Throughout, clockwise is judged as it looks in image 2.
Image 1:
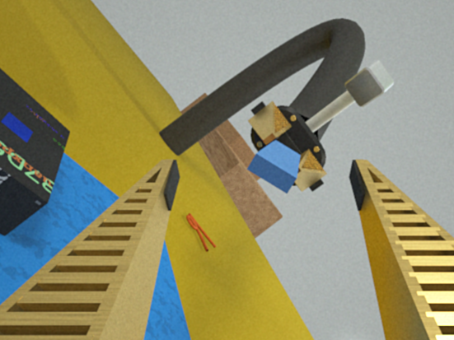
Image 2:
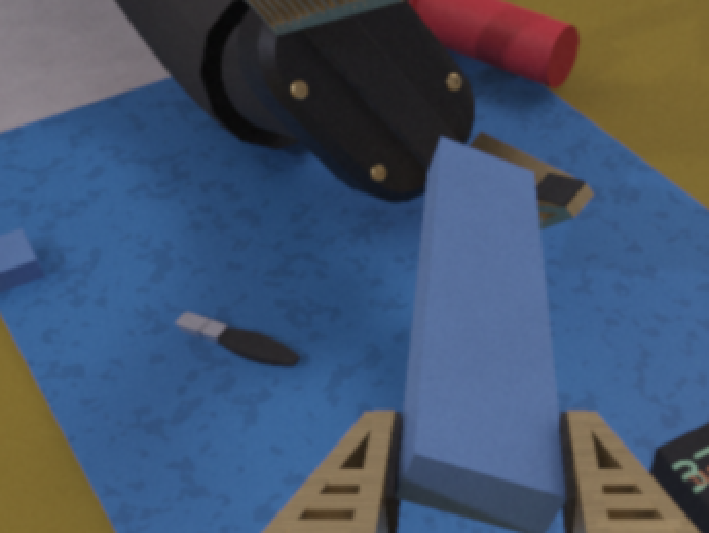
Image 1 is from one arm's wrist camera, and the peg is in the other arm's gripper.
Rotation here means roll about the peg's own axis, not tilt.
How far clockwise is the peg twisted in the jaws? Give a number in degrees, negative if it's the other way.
21
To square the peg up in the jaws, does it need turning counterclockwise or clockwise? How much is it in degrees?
21 degrees counterclockwise
